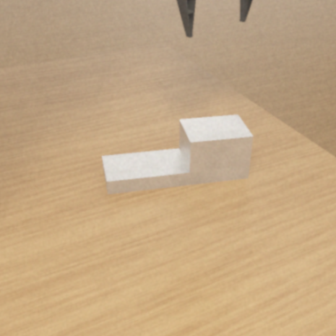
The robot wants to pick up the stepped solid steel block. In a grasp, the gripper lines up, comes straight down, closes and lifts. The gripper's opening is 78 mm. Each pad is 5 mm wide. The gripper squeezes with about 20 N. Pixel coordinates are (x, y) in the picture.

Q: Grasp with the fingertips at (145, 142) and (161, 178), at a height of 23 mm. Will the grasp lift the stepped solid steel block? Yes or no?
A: No
